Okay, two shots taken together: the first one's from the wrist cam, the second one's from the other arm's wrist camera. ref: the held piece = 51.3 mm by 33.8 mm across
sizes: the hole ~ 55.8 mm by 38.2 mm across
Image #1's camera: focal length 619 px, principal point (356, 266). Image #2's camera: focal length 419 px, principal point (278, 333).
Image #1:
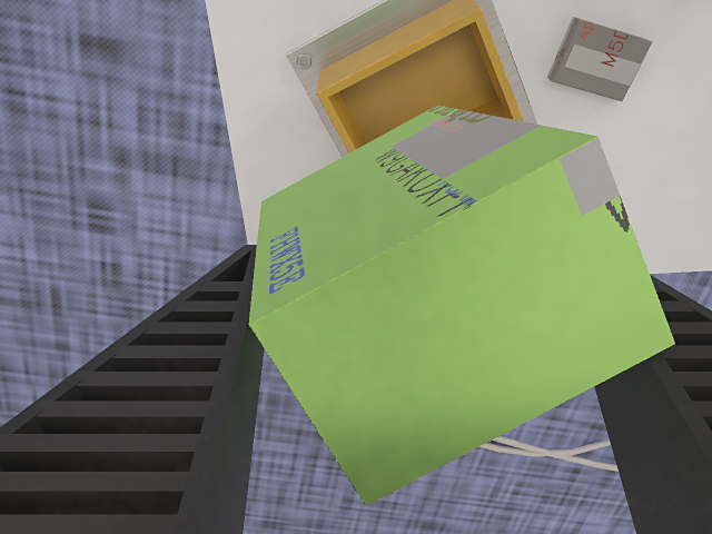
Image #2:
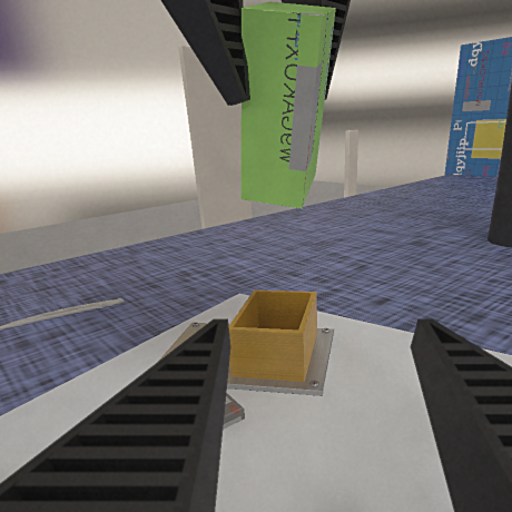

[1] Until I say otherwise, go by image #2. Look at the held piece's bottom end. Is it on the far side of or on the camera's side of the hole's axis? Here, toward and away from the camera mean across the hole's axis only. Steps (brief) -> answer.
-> Image #2: tip at (280, 186), hole at (275, 308)
Image #1: tip at (378, 210), hole at (422, 109)
Let g be the gap along the axis, d the offset away from image #2's camera, and s the offset to the right in image #2
s ≈ 7.0 mm
In image #2 it looks 71.2 mm out along the axis: 0.92 g + 0.4 d - 0.01 s = 71.2
In image #1 it looks -18.5 mm across the axis (right is positive): -0.94 d - 0.34 s = -18.5
Solving: g = 70.0 mm, d = 17.1 mm
So: far side

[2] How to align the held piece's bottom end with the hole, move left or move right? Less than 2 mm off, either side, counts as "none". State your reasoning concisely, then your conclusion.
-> Tip at (280, 186), hole at (275, 308)
Gap along the axis ≈ 70.3 mm
Pushed straight in, it lands at (285, 297)
Its miss has a component of 10.9 px right
Scale that way ≈ 1.55 px/mm
Offset = 10.9 / 1.55 = 7.0 mm
So: left

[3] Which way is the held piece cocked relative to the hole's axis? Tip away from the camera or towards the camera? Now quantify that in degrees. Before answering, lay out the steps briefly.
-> If it were straight, the held piece would be seen about 82° from end-on
It's seen about 68° from end-on
Its tail end leans 82 - 68 = 14° towards the camera, so its tip points away from the camera
So: away, 14 degrees

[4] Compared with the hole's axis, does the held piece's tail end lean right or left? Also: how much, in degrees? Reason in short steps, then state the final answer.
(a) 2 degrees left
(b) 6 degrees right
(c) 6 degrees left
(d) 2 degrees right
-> Tip at (280, 186)
50 mm back along its center line: (287, 89)
If it were straight, that would be at (276, 87)
The difference has a component of 10.2 px right
At about 1.93 px/mm, that's 10.2 / 1.93 = 5.3 mm
Its tail end leans asin(5.3 / 50) = 6° that way, so its tip points left
So: b

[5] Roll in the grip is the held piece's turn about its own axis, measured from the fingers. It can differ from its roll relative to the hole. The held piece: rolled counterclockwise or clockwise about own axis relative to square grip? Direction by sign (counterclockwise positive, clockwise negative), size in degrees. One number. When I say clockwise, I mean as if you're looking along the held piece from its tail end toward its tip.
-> 28
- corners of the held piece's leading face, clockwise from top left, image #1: (261, 201), (437, 105), (489, 218), (323, 307)
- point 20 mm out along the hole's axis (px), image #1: (427, 127)
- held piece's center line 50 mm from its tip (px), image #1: (420, 265)
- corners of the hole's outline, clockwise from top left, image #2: (256, 291), (311, 293), (298, 330), (233, 326)
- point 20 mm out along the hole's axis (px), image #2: (273, 278)
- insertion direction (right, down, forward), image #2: [0.05, 0.89, 0.45]
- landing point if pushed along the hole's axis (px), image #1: (372, 124)

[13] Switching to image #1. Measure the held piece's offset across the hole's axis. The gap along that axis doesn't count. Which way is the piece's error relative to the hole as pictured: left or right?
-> Left

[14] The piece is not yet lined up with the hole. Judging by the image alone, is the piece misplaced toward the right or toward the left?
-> Toward the left
